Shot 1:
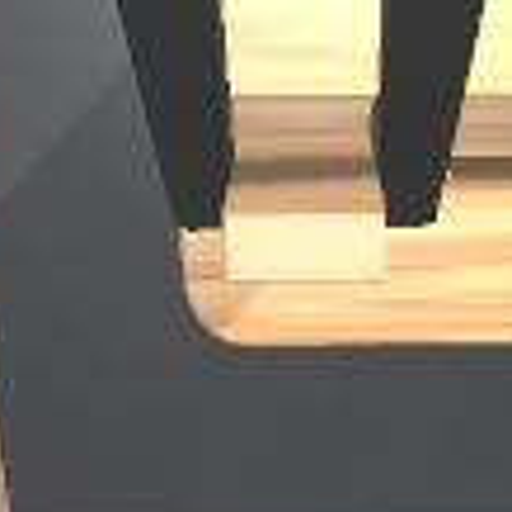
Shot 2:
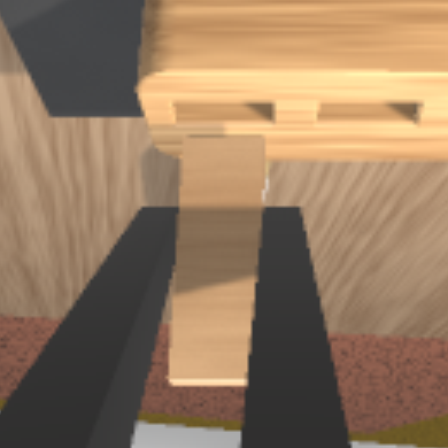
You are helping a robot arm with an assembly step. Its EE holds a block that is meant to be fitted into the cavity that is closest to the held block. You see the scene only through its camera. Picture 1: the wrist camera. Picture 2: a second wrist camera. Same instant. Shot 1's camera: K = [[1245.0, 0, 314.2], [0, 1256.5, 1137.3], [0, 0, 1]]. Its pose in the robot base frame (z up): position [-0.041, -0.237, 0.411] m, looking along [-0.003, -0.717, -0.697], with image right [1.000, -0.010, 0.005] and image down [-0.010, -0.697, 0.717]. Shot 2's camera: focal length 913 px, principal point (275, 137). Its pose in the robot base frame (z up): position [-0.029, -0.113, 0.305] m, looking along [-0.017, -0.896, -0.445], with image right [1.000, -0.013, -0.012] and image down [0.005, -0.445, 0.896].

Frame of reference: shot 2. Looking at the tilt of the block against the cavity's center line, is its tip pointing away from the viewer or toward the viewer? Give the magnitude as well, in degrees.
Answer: 0 degrees

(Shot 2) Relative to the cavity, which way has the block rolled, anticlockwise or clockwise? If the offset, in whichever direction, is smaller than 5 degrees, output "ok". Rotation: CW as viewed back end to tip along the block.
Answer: ok
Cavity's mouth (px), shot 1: (300, 150)
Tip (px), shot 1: (304, 164)
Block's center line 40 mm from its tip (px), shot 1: (304, 241)
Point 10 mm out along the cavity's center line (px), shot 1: (300, 165)
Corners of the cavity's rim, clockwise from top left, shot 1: (220, 104), (378, 102), (376, 194), (225, 196)
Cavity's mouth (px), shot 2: (222, 114)
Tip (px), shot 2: (224, 142)
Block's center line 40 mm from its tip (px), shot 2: (215, 363)
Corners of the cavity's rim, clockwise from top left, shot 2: (171, 103), (271, 103), (272, 125), (176, 124)
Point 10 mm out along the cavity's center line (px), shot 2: (220, 164)
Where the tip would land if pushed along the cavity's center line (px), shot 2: (225, 115)
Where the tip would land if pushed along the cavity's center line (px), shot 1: (304, 156)
